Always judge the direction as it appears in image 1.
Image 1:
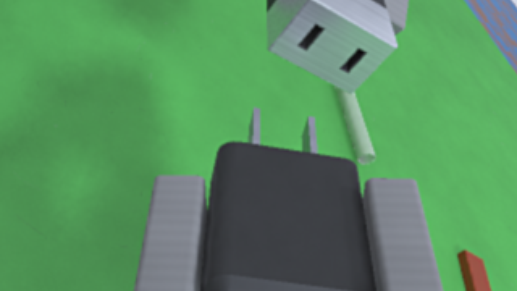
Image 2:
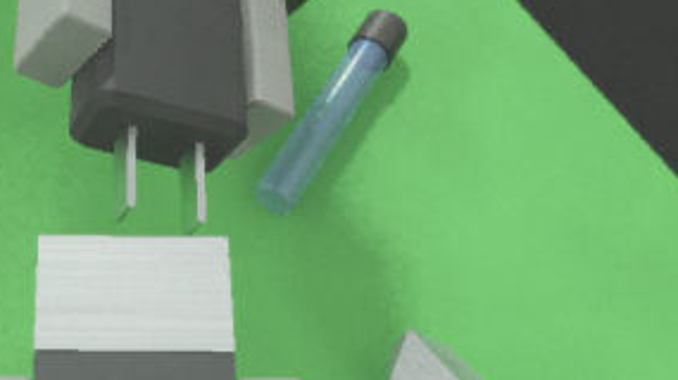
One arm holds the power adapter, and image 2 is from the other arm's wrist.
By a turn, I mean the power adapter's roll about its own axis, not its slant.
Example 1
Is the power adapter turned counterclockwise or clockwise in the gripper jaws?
Clockwise
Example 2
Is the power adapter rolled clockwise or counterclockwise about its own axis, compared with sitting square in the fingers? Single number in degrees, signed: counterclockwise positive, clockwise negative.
-11
